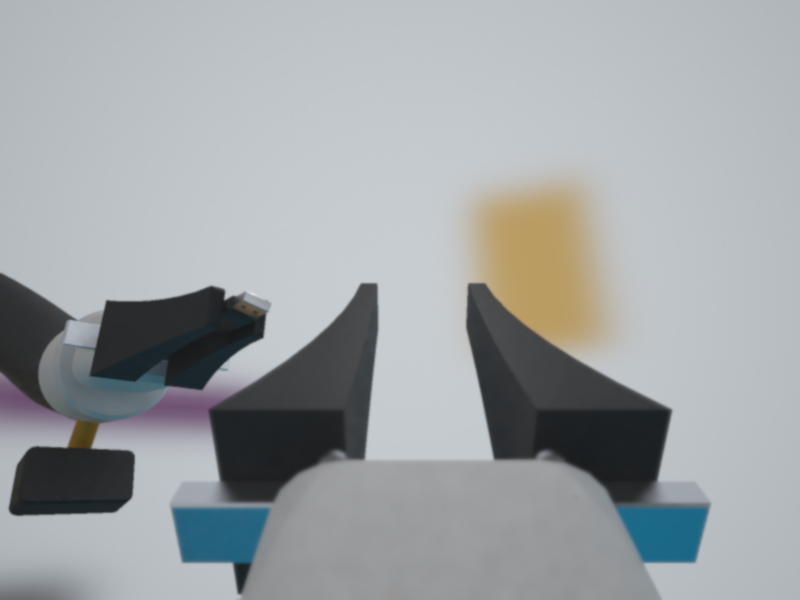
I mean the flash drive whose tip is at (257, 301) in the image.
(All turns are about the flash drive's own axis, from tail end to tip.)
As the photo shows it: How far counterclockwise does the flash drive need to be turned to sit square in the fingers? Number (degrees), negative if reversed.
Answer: 12
